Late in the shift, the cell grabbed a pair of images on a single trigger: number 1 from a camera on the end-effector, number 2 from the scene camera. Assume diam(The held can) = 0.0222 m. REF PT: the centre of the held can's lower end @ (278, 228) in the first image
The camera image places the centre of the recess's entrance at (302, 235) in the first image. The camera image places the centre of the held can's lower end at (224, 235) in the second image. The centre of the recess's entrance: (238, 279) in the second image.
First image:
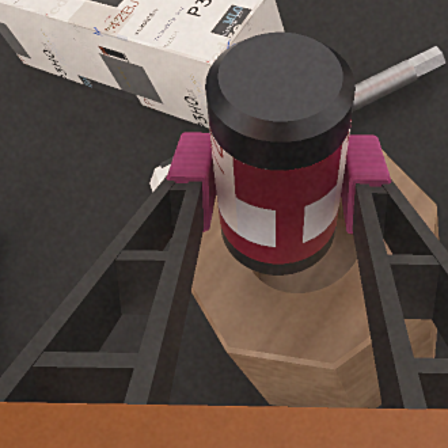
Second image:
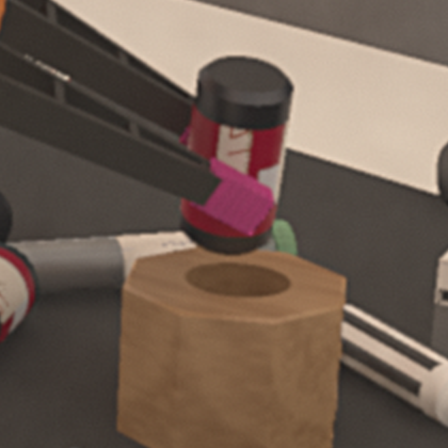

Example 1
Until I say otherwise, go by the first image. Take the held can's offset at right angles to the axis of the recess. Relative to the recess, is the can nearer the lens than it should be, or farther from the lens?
Nearer
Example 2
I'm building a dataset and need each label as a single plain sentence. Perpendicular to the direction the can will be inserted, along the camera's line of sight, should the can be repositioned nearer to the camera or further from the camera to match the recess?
It should be repositioned further from the camera.
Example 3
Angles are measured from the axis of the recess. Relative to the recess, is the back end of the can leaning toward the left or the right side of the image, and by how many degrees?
Toward the right side, 13.1 degrees
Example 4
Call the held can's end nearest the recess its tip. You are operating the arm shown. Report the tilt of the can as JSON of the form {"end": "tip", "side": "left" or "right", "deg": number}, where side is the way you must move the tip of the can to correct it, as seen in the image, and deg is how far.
{"end": "tip", "side": "right", "deg": 13.1}
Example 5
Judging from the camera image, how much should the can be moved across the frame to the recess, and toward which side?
4.0 mm toward the right
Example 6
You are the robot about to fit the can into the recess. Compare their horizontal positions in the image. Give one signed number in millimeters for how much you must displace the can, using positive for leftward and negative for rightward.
-4.0 mm
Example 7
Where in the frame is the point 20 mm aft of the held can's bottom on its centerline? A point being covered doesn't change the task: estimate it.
(279, 167)
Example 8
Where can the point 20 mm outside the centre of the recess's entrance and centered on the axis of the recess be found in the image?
(282, 184)
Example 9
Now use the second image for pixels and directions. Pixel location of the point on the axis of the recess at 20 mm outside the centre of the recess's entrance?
(243, 199)
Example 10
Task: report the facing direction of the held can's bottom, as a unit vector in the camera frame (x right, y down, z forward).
[-0.18, 0.79, 0.59]
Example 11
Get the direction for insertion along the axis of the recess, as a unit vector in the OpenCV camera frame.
[-0.10, 0.91, 0.40]
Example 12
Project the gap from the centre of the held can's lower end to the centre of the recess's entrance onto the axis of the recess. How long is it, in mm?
9.9 mm
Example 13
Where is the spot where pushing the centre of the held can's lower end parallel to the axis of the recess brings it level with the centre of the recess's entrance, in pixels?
(222, 275)
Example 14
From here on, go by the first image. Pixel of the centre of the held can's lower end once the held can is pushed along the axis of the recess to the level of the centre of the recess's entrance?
(288, 252)
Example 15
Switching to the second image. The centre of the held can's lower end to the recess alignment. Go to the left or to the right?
Right
